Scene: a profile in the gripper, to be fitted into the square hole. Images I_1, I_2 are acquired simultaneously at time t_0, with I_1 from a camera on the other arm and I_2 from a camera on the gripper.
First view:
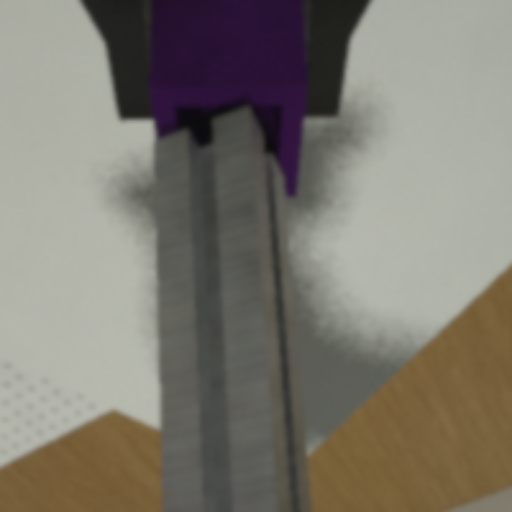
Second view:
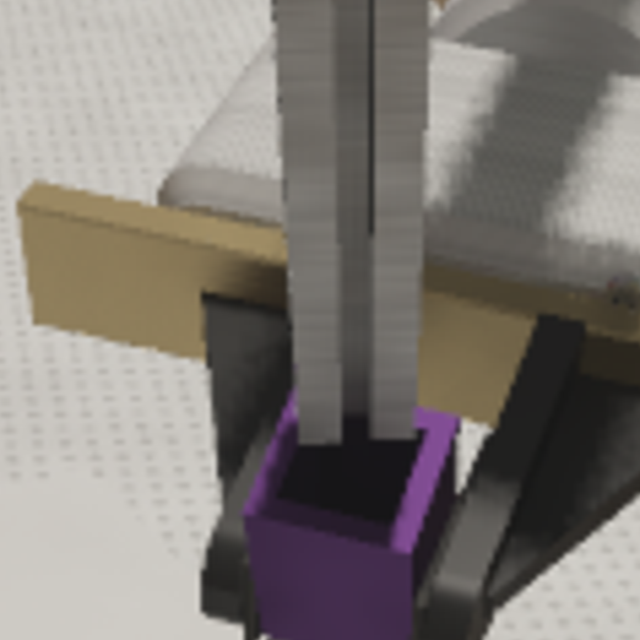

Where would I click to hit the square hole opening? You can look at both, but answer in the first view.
(229, 146)
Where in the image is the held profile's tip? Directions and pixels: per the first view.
(220, 159)
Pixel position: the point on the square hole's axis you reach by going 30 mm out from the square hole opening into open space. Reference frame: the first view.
(232, 400)
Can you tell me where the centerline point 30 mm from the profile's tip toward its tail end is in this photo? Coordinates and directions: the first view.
(235, 431)
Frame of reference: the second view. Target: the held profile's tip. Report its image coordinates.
(352, 395)
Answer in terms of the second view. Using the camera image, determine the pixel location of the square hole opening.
(352, 463)
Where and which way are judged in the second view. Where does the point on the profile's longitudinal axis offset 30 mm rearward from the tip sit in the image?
(349, 128)
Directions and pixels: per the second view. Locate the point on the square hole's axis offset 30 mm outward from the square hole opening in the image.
(334, 214)
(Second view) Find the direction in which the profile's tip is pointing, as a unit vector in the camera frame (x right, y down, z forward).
[-0.01, 0.46, 0.89]
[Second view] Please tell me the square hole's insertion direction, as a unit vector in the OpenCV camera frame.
[0.02, 0.47, 0.88]
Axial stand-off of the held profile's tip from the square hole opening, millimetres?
5.0 mm
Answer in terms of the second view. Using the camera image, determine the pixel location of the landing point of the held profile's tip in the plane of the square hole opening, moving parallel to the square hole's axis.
(355, 431)
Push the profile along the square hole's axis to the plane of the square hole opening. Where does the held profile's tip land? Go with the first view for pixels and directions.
(220, 120)
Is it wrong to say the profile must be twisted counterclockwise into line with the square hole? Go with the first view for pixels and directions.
Yes
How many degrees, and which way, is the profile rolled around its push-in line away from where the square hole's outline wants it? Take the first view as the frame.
22° counterclockwise.
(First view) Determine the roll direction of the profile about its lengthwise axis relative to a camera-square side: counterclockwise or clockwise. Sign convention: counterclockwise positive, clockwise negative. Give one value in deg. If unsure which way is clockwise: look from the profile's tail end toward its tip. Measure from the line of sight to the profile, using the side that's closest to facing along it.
+21
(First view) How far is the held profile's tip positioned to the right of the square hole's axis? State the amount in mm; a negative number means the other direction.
-0.9
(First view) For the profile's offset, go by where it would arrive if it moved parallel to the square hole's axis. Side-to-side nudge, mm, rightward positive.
0.9 mm
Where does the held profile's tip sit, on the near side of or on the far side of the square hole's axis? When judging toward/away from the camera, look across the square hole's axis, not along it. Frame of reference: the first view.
Near side
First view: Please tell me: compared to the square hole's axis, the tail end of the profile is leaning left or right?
Right
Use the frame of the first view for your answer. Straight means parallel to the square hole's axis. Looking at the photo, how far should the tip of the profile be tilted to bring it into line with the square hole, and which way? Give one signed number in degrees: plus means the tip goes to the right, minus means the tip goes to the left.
2°
